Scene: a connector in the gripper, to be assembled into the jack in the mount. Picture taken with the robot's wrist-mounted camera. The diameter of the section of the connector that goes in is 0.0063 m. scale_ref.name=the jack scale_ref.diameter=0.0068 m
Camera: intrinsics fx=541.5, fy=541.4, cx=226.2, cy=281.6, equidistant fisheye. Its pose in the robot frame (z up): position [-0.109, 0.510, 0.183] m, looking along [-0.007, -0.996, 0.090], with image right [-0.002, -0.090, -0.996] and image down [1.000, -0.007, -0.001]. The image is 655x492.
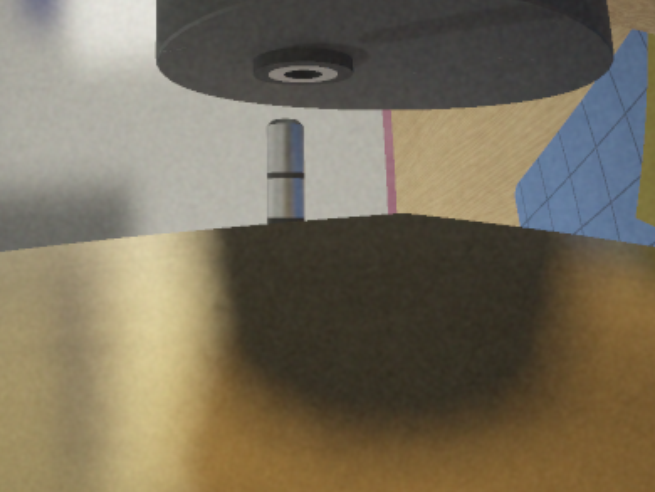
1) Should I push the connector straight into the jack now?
Not yet. Move the connector 3.3 mm right and 2.0 mm away from the camera. Then guide it straight in.

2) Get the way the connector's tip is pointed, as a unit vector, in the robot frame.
[-0.99, 0.15, 0.00]

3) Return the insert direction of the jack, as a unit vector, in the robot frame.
[-0.99, 0.15, 0.00]

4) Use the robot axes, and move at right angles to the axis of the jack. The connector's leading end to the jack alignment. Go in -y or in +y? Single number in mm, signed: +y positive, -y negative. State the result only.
-1.8

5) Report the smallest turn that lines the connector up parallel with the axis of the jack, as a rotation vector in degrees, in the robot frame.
[0, 0, 0]

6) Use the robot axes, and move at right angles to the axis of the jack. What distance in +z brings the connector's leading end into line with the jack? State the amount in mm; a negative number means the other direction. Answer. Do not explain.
-3.4

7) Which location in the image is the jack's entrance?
(303, 74)

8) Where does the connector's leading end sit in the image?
(285, 120)

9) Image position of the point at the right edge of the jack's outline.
(322, 74)

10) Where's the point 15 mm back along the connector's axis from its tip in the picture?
(286, 208)

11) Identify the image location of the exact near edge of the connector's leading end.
(284, 118)

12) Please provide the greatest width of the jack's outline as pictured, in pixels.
39 px

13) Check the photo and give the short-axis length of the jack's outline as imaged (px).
9 px

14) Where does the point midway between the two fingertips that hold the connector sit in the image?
(285, 346)

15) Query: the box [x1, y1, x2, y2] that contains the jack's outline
[283, 69, 322, 78]

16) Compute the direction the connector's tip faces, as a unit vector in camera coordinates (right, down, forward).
[-0.01, -0.99, -0.14]

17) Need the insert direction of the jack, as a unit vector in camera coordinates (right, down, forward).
[-0.01, -0.99, -0.14]

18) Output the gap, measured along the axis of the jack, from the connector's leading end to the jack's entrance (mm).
8.6 mm

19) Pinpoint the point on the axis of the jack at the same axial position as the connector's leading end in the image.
(304, 122)

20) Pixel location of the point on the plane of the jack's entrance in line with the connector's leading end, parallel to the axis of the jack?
(283, 71)

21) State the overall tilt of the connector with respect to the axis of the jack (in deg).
0 degrees
